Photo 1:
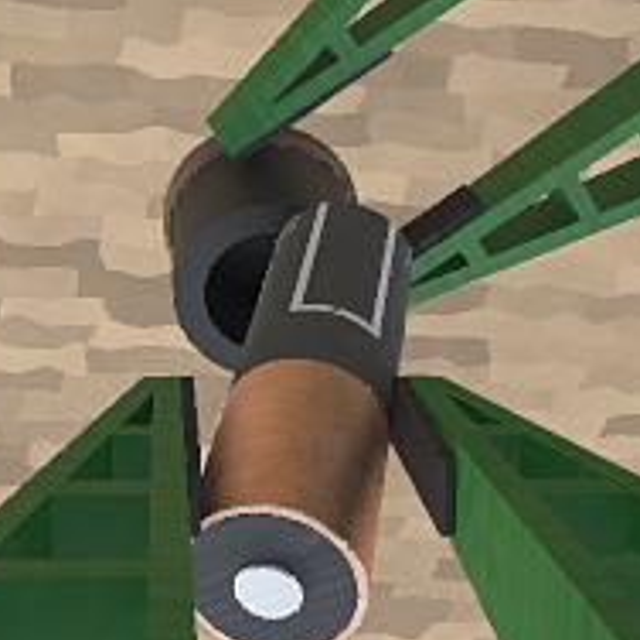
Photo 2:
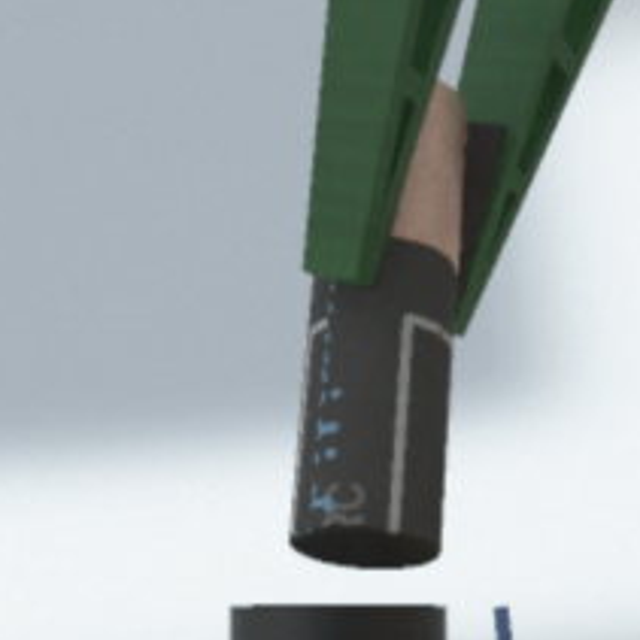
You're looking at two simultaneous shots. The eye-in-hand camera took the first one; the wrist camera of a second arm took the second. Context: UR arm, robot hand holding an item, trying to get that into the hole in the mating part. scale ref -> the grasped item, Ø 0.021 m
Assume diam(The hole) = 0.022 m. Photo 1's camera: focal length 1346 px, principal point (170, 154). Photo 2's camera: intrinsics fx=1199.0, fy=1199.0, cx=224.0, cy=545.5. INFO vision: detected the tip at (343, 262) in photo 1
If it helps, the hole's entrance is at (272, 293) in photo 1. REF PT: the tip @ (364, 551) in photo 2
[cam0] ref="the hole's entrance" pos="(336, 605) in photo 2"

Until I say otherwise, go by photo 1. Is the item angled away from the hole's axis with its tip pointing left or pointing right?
Right

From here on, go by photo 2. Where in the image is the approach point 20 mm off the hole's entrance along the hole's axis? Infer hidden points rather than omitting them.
(335, 471)

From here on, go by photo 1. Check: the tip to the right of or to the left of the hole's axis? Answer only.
Right

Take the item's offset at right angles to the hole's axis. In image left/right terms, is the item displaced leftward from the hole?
No

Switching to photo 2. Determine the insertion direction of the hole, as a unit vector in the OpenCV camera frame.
[0.00, 1.00, -0.07]

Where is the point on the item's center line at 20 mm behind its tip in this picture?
(374, 415)

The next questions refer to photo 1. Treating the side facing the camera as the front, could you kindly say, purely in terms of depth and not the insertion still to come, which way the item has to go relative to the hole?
Toward the back

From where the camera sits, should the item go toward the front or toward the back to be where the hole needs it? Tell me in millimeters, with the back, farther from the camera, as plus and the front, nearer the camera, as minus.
+7.1 mm

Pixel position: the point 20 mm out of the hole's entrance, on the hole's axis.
(282, 362)

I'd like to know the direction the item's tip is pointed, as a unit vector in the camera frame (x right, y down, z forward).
[0.23, -0.42, 0.88]

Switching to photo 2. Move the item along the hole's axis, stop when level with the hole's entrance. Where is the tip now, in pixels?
(364, 603)

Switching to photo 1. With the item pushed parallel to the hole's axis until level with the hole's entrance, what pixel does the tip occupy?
(337, 240)

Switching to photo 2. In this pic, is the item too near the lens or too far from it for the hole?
Too near

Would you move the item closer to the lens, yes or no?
No
